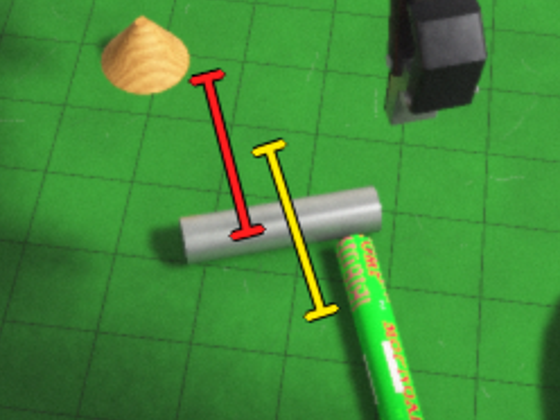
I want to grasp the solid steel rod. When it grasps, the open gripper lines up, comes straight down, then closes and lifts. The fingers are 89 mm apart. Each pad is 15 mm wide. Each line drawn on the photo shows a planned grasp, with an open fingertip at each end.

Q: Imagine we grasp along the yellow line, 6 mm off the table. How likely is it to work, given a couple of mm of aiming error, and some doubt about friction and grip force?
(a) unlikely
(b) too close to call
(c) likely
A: c
